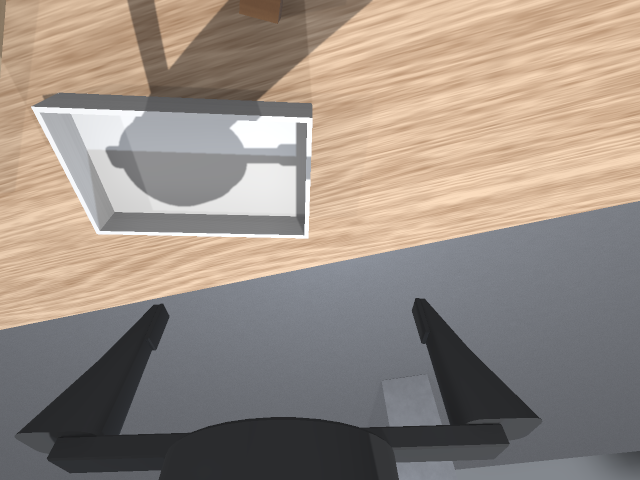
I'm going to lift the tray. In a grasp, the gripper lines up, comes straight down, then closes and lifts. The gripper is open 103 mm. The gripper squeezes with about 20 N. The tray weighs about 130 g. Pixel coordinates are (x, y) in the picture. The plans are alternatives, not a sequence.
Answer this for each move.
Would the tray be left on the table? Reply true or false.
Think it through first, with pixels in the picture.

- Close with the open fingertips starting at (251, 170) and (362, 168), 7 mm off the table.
Way in: clear.
The fingers overlap it by 27 mm from their tips.
Width at the pads: 3 mm
Once gripped, the pads press on it head-on.
Weight: about 130 g
Center of mass: (199, 169), 99 mm horizontally from the middle of where it's gripped
The pads can hold that.
Answer: false

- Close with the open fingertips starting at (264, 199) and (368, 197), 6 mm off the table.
Way in: clear.
The fingers overlap it by 28 mm from their tips.
Width at the pads: 3 mm
Once gripped, the pads press on it head-on.
Weight: about 130 g
Center of mass: (199, 169), 103 mm horizontally from the middle of where it's gripped
The pads can hold that.
Answer: false

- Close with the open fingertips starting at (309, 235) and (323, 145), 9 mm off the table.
Way in: clear.
The fingers overlap it by 24 mm from their tips.
They only catch its edge, so the first finger pushes it aside.
Answer: true

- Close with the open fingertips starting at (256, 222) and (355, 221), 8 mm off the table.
Way in: a finger hits the tray at (252, 235).
Answer: true

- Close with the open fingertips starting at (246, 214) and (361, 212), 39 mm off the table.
Way in: clear.
Between the pads: nothing. They close 5 mm short of it.
Answer: true

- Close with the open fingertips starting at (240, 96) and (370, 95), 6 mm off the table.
Way in: a finger hits the tray at (230, 114).
Answer: true
